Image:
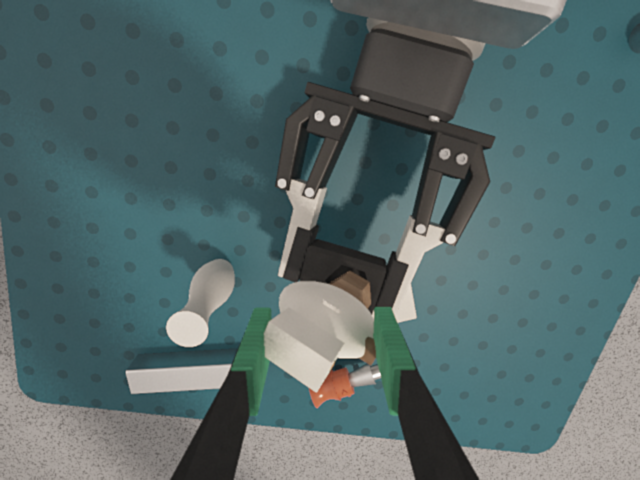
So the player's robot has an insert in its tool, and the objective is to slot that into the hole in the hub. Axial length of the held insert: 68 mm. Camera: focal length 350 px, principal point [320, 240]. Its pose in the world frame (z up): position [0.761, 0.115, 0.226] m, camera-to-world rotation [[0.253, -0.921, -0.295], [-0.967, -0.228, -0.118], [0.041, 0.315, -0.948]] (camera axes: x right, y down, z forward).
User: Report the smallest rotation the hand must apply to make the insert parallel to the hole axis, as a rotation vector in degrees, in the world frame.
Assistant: [12, 0, 0]
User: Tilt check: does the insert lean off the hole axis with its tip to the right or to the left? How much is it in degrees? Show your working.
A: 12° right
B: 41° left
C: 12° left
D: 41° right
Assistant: Tip at [352, 291]
50 mm back along its center line: [313, 333]
If it were straight, that would be at [338, 342]
The difference has a component of 26.3 px to the left
At about 2.62 px/mm, that's 26.3 / 2.62 = 10.0 mm
Its rear end leans asin(10.0 / 50) = 12° that way, so its tip points to the right
Answer: A
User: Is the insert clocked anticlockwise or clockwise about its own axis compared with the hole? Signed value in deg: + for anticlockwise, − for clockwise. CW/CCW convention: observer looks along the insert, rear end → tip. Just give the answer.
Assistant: -10
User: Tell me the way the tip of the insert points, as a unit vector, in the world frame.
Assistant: [0.01, -0.43, -0.90]
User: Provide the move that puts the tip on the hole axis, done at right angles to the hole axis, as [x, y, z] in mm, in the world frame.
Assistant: [0.2, 2.7, -0.7]
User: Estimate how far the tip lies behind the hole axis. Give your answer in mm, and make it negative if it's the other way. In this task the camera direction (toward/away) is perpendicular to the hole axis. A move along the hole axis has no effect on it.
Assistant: +0.2
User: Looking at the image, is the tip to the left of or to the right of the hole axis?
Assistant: Right
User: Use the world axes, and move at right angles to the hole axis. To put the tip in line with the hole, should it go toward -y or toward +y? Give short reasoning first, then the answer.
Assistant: Move to the right ≈ -2.8 mm, along [0.03, -0.97, 0.24]
Move away from the viewer ≈ -0.2 mm, along [-1.00, -0.02, 0.01]
y: -2.8 × -0.97 + -0.2 × -0.02 = 2.7 mm
Answer: +y
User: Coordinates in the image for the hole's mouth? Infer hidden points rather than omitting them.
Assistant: [347, 287]
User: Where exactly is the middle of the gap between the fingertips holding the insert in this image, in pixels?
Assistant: [322, 326]
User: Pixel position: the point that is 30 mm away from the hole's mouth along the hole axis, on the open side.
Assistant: [339, 312]
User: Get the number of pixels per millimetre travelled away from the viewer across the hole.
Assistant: 1.8
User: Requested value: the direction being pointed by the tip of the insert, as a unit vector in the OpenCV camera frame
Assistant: [0.38, -0.19, 0.90]
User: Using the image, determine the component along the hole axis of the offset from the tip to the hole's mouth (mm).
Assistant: 3.3 mm
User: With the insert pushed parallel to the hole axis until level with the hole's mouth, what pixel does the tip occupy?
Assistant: [352, 288]
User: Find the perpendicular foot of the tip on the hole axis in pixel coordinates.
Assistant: [347, 289]
